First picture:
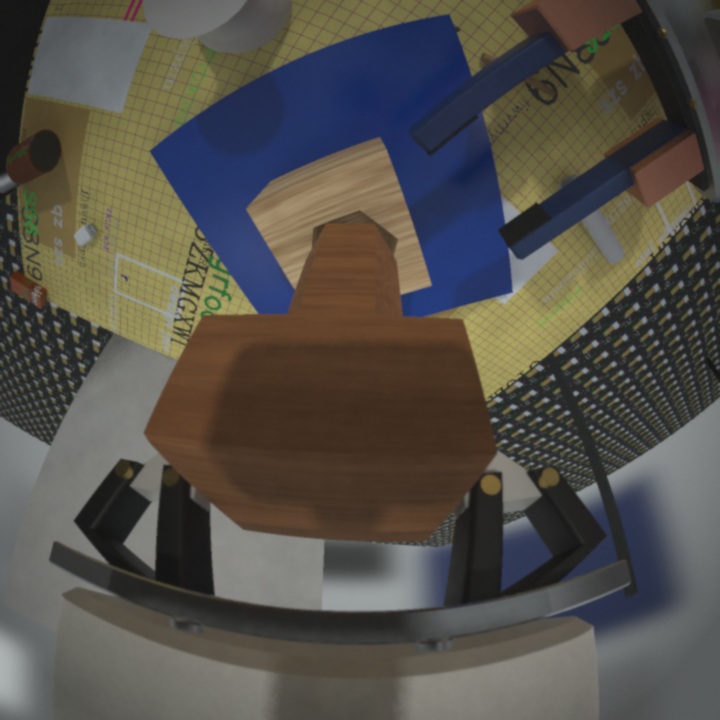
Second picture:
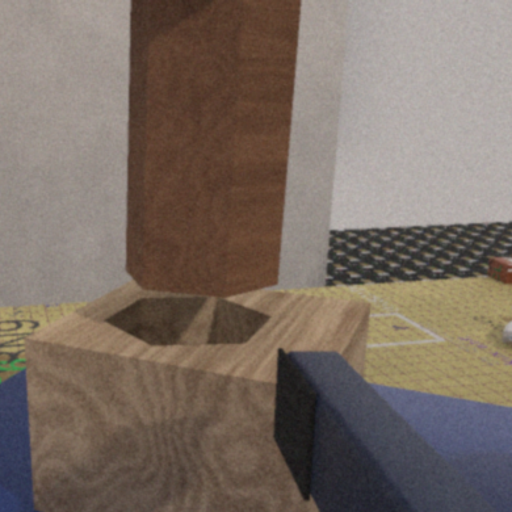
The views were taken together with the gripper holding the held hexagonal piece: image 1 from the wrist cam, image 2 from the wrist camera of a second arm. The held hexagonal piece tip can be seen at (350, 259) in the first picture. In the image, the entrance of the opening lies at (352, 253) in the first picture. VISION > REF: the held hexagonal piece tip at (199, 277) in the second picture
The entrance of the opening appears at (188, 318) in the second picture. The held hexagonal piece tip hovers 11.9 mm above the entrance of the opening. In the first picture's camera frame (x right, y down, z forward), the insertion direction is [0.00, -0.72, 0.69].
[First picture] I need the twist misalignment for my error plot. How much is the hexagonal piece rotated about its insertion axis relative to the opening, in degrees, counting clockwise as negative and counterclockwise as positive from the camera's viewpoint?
-21.1°
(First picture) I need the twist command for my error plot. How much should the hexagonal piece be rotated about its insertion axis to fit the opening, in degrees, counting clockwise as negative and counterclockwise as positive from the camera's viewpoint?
21.1°
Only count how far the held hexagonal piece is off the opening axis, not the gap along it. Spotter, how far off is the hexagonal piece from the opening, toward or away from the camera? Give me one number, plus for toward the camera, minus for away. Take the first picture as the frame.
+3.2 mm
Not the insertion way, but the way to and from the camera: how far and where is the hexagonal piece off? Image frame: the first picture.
3.2 mm too close to the camera
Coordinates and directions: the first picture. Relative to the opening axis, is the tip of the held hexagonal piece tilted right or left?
right
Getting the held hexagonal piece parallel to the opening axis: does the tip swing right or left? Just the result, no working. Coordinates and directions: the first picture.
left
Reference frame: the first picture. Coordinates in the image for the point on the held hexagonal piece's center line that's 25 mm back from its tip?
(346, 291)
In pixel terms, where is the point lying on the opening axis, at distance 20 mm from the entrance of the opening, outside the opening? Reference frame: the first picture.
(351, 275)
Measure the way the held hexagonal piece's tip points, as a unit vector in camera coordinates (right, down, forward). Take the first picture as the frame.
[0.04, -0.72, 0.69]
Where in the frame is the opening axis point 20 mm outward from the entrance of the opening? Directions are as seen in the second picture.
(189, 245)
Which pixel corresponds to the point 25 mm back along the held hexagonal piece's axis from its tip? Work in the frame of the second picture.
(204, 179)
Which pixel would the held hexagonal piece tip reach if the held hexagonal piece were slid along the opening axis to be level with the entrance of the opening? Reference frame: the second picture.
(198, 321)
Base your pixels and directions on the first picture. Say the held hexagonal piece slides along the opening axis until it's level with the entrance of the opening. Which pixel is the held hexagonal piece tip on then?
(351, 247)
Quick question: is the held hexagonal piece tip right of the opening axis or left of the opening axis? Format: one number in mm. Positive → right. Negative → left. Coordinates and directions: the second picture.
2.7
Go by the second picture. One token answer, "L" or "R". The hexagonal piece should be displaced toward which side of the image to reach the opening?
L
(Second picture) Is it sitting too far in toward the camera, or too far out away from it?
Too far in toward the camera
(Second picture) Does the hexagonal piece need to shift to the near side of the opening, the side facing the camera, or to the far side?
far
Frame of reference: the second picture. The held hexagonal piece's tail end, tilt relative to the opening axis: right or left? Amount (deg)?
1.4 deg right
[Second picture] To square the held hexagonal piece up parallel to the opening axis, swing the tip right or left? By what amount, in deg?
1.4 deg right
